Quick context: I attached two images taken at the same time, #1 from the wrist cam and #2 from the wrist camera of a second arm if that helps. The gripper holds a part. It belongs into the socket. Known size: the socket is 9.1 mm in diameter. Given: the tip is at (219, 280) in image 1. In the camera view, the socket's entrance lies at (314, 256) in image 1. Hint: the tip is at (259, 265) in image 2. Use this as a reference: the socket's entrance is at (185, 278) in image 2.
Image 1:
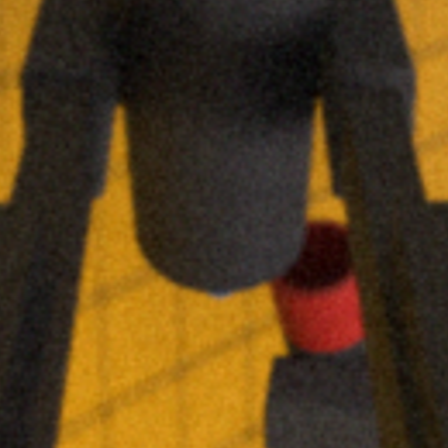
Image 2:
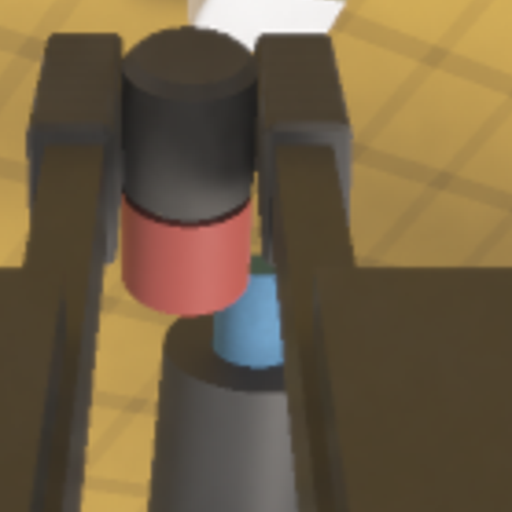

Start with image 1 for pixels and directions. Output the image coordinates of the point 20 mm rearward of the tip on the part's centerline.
(219, 155)

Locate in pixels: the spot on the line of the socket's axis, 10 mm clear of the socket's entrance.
(300, 199)

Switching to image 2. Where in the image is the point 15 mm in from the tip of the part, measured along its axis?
(248, 398)

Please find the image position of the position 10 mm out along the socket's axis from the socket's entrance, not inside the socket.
(182, 361)

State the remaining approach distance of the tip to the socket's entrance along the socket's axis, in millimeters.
4.9 mm

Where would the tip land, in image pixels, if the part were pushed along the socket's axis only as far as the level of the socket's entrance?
(262, 224)

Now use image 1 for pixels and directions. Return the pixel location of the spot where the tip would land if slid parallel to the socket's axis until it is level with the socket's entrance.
(228, 307)

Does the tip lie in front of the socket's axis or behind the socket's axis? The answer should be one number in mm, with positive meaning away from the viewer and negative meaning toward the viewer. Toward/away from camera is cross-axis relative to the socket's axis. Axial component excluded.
-3.7

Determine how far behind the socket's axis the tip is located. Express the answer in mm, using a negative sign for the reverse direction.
-3.7

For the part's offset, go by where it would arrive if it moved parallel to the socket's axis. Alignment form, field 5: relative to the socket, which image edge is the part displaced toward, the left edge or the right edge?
Left edge

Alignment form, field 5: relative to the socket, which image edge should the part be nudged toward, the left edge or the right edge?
Right edge

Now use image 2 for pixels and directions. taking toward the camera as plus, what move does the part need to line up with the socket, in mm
+8.9 mm

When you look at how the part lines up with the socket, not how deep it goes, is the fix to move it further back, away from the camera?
No

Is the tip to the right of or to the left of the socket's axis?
right

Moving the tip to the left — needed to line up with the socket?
yes
